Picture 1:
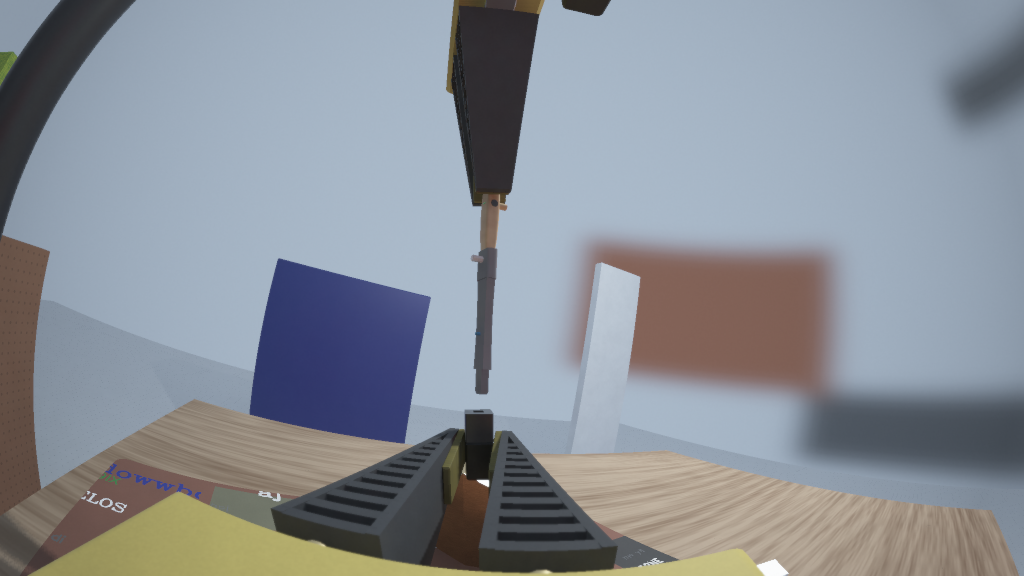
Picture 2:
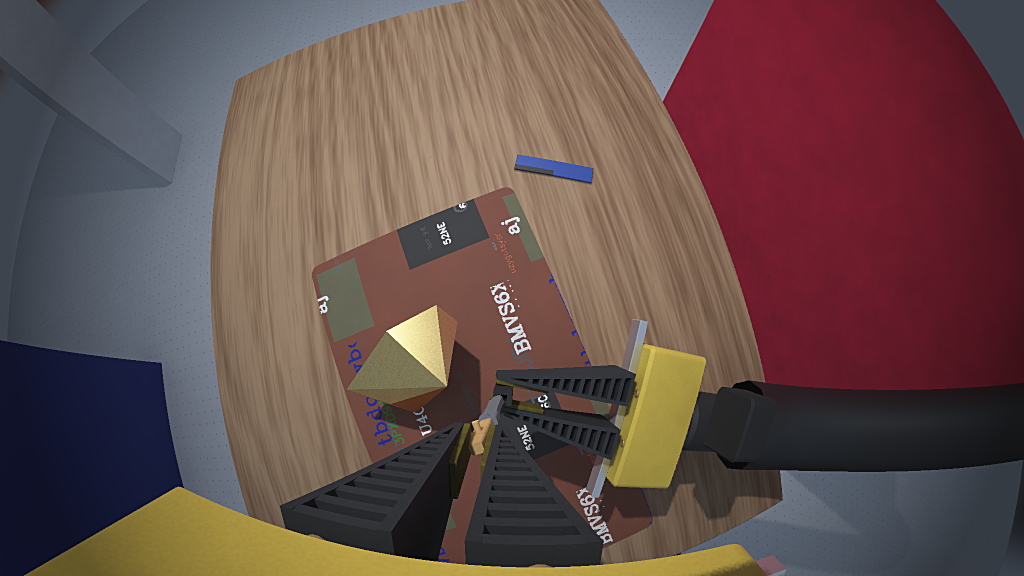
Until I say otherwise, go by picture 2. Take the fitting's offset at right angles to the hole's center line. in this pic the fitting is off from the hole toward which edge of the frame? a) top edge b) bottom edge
a

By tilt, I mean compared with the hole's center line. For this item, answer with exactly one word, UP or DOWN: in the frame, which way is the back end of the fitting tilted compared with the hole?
UP

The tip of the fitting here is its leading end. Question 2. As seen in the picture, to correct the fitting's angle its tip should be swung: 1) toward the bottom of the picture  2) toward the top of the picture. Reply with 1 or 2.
2

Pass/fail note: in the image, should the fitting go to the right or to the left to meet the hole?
To the right

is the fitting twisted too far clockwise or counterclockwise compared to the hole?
counterclockwise

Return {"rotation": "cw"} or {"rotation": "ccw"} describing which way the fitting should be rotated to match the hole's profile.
{"rotation": "cw"}

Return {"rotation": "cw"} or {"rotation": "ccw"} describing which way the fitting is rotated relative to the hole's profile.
{"rotation": "ccw"}
